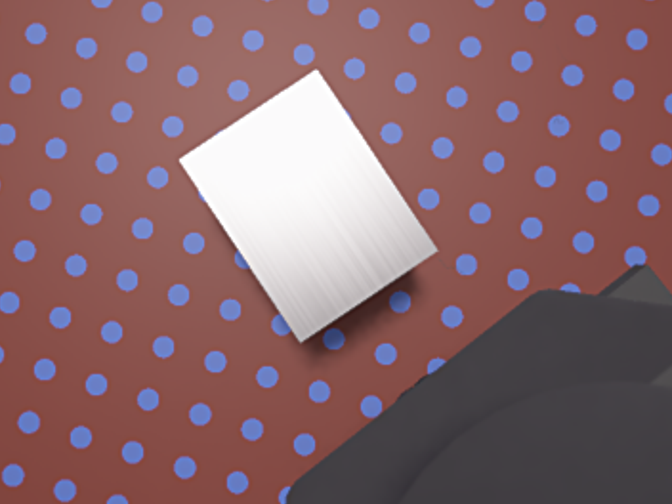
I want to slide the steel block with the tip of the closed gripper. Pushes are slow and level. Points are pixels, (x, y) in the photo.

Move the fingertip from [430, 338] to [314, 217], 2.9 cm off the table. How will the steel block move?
It slides along with almost no turn.
